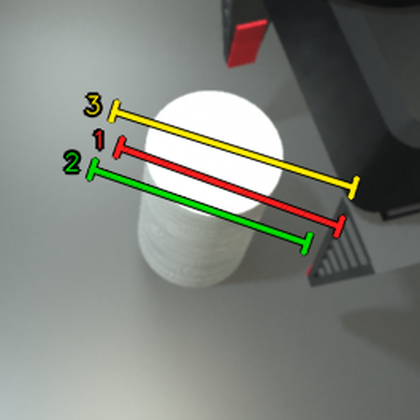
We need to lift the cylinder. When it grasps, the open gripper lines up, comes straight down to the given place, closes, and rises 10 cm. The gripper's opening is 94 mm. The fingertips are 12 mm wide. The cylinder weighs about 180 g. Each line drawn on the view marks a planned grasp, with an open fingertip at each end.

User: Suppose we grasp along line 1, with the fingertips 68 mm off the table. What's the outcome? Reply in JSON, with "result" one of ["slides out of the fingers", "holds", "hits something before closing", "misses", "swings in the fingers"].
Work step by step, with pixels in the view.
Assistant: Open fingertips: (119, 147) and (339, 226)
Way in: clear.
The fingers overlap it by 26 mm from their tips.
Width at the pads: 51 mm
Once gripped, the pads press on it head-on.
Weight: about 180 g
Center of mass: (202, 196), 1 mm horizontally from the middle of where it's gripped
The pads can hold that.
Answer: {"result": "holds"}
